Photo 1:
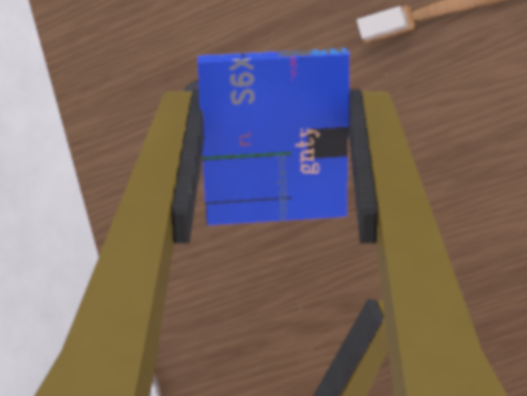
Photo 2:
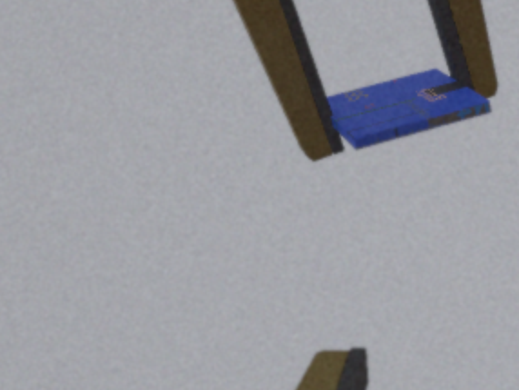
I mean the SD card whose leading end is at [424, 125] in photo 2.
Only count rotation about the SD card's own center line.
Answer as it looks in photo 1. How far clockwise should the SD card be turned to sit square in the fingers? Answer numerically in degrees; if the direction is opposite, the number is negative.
5
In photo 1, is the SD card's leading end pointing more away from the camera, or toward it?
away
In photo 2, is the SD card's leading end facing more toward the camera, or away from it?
toward
